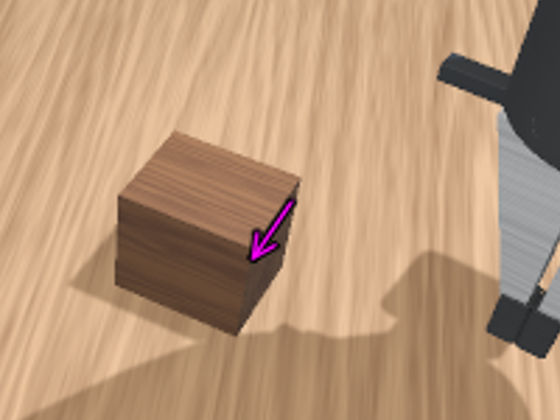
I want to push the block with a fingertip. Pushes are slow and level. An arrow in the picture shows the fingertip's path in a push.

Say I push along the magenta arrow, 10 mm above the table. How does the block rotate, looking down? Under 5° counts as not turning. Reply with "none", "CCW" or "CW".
CW
